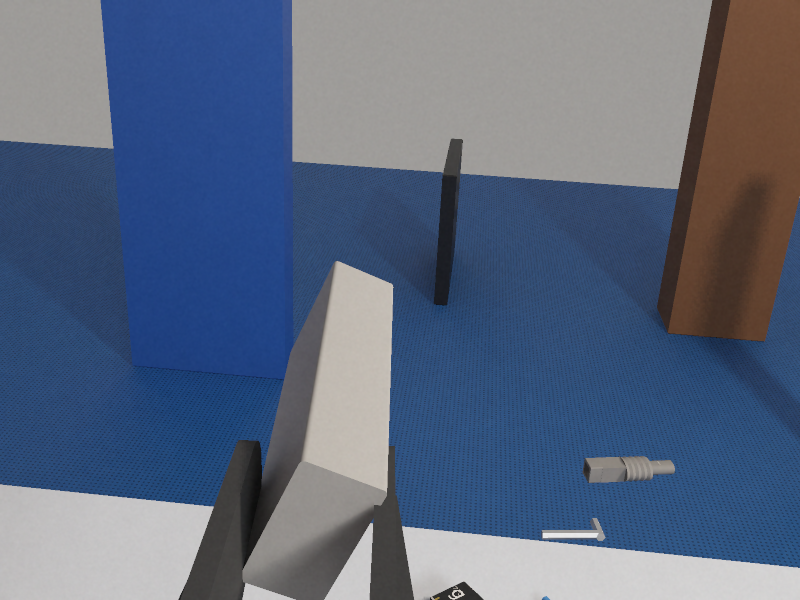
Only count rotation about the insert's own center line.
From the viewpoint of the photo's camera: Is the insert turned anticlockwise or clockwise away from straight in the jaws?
clockwise

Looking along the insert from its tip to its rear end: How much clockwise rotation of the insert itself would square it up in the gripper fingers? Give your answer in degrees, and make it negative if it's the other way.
23

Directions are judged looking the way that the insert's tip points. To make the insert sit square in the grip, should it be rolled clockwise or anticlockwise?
anticlockwise

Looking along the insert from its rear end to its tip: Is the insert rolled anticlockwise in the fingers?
no
